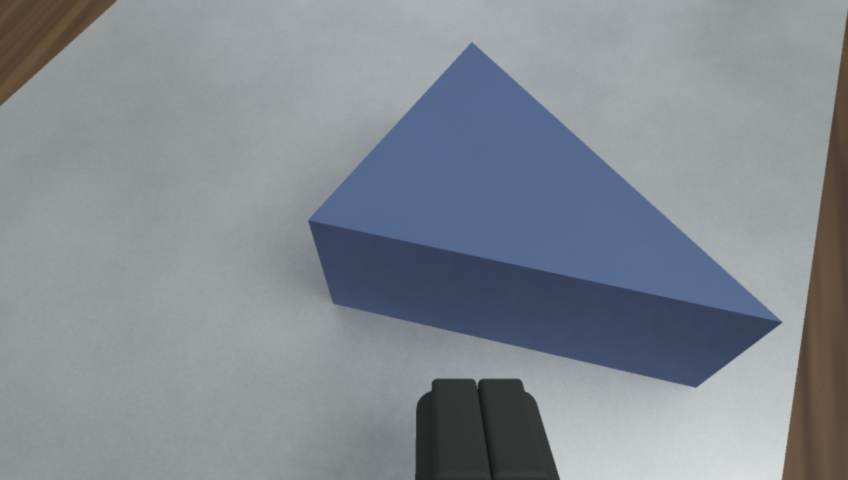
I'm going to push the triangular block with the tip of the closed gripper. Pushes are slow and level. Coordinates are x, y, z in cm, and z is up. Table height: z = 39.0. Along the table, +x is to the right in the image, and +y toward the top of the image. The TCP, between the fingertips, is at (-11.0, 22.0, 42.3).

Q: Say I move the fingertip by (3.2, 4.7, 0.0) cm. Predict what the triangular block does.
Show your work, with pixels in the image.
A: The push goes from (475, 419) to (607, 206).
In the image, it goes mostly up.
The center of mass is at (499, 230). Projected to the push's height, it's at (505, 201).
The push's line passes right of the center of mass.
Pushing up, right of the center of mass, turns it counterclockwise.
Answer: It slides, and turns counterclockwise by about 40° (seen from above).
